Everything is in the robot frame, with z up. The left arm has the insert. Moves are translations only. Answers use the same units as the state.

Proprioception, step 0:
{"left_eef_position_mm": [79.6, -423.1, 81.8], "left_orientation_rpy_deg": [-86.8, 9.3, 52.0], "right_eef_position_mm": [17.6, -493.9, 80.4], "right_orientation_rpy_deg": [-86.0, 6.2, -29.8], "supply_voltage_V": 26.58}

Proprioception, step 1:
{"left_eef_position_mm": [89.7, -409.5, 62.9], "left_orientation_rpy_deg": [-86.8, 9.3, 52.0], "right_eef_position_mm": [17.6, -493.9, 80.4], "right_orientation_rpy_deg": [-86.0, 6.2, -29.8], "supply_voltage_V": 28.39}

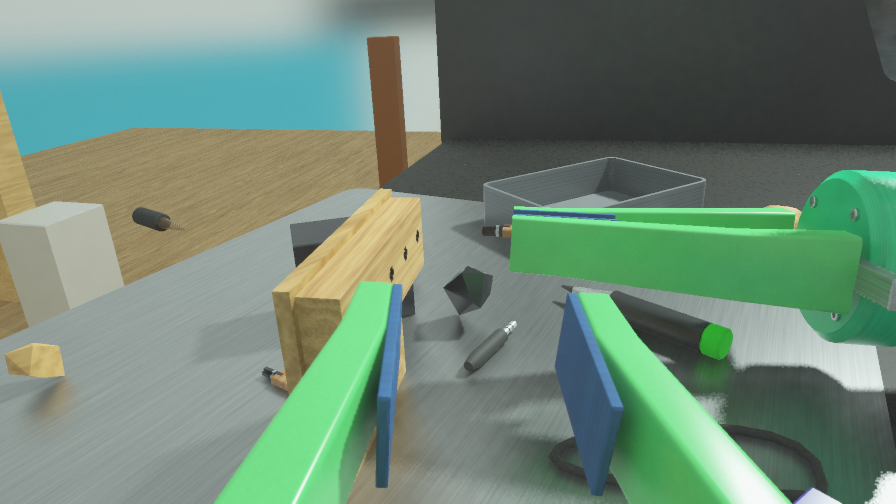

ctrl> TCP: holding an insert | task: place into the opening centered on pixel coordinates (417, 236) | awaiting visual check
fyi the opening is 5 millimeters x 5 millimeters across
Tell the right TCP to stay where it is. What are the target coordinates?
[17.6, -493.9, 80.4]

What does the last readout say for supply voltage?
28.39 V
